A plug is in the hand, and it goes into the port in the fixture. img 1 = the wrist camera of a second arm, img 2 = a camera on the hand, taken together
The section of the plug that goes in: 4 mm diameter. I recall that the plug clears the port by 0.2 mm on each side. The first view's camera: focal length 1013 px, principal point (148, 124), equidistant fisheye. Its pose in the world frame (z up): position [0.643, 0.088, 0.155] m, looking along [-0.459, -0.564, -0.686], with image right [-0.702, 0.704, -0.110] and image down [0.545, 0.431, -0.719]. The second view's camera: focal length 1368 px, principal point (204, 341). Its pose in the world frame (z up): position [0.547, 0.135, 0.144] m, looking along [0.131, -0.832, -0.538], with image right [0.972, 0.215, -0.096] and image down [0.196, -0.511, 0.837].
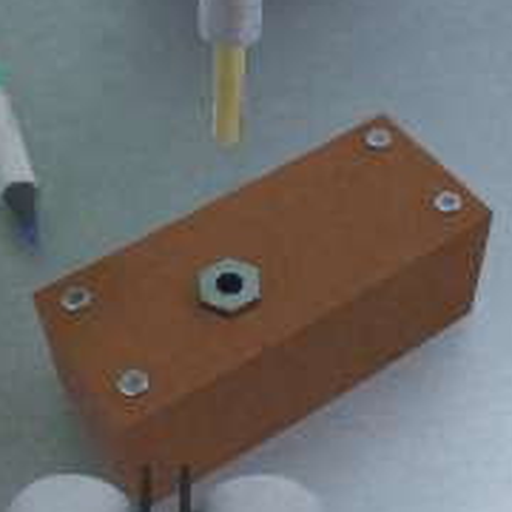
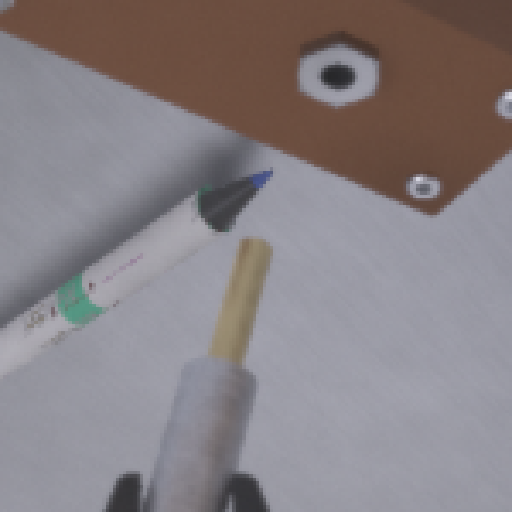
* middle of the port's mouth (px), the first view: (229, 283)
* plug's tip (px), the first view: (227, 139)
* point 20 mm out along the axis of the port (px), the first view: (222, 196)
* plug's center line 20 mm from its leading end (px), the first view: (230, 18)
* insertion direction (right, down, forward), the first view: [0.11, 0.72, 0.69]
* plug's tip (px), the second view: (256, 244)
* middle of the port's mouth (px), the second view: (338, 76)
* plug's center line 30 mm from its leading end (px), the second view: (192, 480)
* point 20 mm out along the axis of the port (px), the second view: (330, 210)
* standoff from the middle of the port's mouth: 23 mm
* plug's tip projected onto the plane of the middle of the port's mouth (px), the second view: (271, 91)
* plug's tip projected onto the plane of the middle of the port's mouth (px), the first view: (235, 241)
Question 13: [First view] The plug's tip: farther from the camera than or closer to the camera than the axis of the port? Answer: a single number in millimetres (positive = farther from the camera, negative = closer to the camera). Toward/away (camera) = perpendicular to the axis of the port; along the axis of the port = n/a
8
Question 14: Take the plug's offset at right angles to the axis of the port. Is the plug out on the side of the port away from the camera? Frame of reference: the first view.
Yes
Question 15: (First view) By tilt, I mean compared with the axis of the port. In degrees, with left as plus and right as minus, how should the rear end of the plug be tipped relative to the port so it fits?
+5°
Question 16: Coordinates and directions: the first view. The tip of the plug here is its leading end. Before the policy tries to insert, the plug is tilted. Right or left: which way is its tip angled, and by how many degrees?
Left, 5 degrees
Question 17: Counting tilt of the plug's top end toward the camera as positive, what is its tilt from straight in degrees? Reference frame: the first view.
-6°
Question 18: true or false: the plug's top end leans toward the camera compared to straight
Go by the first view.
false
